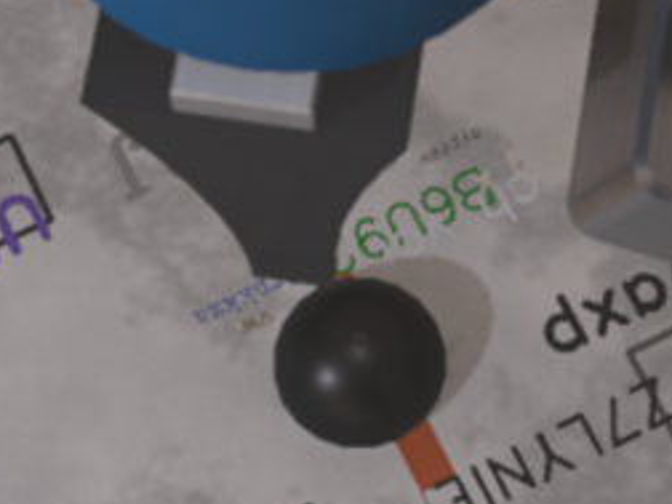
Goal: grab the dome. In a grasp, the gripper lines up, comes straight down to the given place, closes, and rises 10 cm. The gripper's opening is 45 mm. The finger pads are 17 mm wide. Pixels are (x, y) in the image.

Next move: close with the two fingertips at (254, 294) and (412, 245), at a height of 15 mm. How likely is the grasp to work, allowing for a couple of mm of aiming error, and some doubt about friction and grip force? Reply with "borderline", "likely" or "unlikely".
unlikely
